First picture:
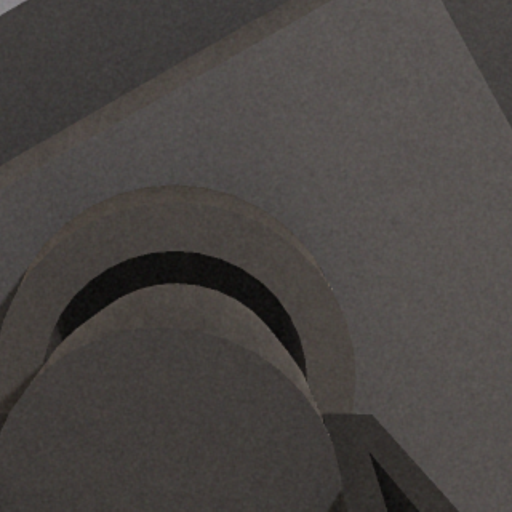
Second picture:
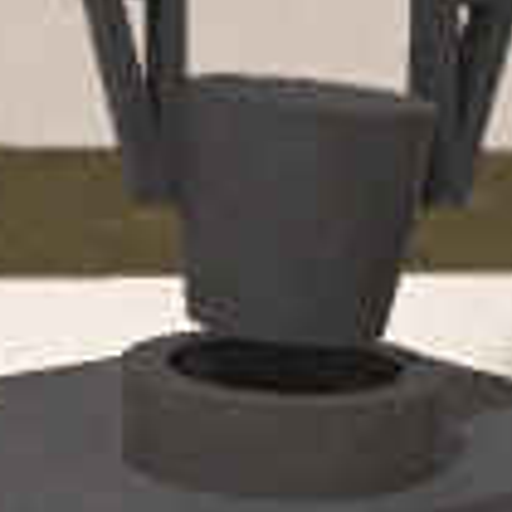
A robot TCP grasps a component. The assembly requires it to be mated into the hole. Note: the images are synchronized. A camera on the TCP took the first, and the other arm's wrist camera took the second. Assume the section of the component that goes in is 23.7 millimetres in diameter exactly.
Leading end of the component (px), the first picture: (177, 395)
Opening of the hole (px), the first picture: (174, 380)
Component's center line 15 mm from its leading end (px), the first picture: (169, 459)
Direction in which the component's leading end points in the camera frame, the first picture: [0.05, -0.12, 0.99]
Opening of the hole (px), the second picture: (285, 364)
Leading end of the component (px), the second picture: (285, 322)
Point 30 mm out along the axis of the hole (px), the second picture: (301, 63)
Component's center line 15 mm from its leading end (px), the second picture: (301, 173)
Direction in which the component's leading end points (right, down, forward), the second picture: [-0.10, 0.95, 0.31]
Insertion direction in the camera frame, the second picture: [-0.05, 0.95, 0.32]
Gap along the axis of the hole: 0.004 m
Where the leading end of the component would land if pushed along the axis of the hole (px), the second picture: (283, 364)
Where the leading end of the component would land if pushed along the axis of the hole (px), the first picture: (176, 380)

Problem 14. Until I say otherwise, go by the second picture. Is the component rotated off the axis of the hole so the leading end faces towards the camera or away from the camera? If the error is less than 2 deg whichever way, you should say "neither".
neither

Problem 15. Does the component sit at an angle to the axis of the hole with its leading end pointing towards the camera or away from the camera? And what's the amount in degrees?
1 deg towards

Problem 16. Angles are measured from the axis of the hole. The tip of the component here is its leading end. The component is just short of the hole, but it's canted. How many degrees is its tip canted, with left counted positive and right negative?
+3°
